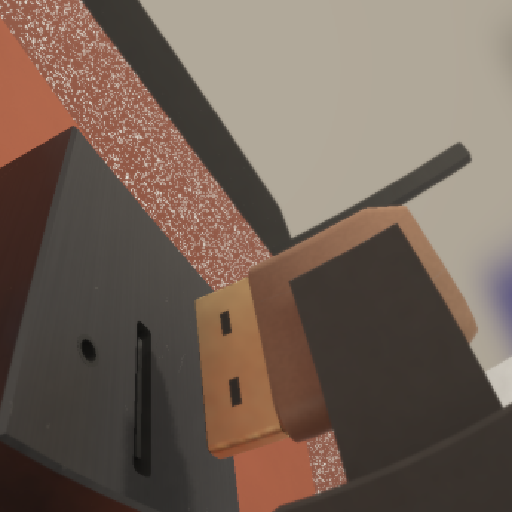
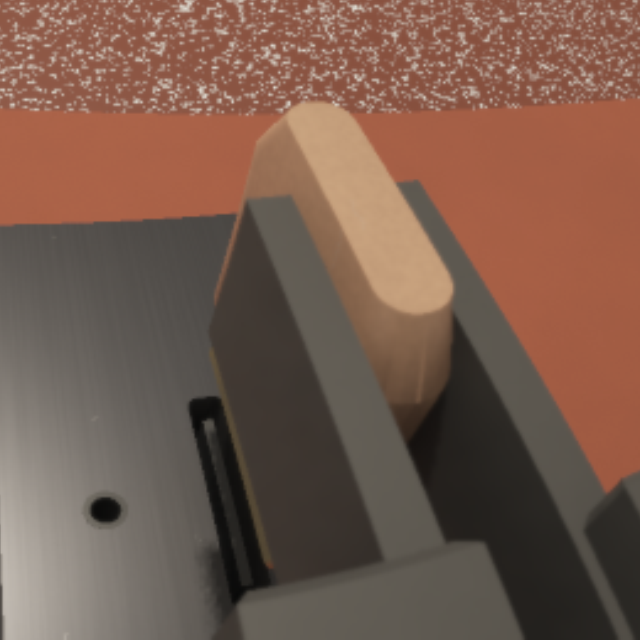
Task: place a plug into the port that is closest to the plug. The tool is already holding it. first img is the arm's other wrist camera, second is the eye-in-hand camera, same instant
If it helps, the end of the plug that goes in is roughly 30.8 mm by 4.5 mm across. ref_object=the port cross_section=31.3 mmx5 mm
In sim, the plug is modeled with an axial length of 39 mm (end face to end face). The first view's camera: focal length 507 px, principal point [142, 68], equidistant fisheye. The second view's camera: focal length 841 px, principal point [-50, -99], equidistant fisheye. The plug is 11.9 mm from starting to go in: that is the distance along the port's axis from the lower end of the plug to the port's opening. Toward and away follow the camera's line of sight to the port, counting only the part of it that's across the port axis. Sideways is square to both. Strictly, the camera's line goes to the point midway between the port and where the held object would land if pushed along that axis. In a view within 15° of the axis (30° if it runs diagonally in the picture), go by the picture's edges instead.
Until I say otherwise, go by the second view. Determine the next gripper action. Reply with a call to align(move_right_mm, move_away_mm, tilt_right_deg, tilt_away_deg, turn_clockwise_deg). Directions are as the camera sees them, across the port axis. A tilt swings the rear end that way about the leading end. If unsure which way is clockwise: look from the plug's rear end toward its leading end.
align(-0.1, 0.1, 0, 0, 0)
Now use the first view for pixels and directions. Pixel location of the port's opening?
[143, 393]
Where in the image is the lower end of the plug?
[206, 373]
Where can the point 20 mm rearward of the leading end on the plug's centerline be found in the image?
[323, 324]
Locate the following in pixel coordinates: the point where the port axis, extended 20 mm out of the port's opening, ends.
[252, 355]
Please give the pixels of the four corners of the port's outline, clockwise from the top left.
[136, 317], [151, 331], [151, 479], [132, 470]
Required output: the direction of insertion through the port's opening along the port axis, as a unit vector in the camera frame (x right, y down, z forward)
[-0.84, 0.50, 0.22]
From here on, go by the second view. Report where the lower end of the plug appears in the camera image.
[254, 449]
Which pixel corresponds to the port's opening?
[228, 496]
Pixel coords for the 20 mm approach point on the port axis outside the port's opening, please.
[272, 409]
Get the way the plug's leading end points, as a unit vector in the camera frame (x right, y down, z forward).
[0.00, 0.92, 0.38]
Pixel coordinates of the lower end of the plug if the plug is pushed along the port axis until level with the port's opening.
[229, 496]
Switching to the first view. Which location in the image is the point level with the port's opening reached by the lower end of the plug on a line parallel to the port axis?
[143, 394]
